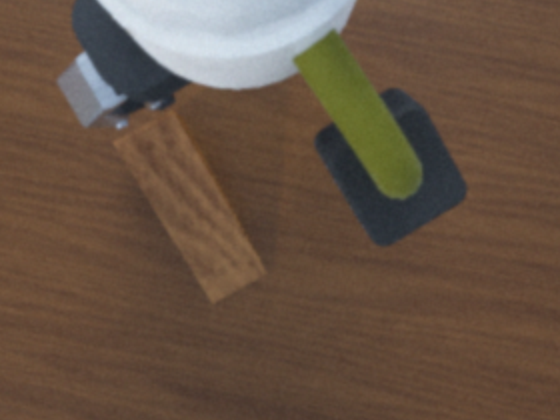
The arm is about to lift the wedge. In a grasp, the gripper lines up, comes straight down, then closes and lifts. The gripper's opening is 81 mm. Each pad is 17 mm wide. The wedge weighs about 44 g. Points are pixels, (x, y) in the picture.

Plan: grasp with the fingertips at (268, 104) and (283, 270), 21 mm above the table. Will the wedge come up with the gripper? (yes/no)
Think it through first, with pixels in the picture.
Way in: clear.
Between the pads: nothing. They close 15 mm to the side of it.
Answer: no
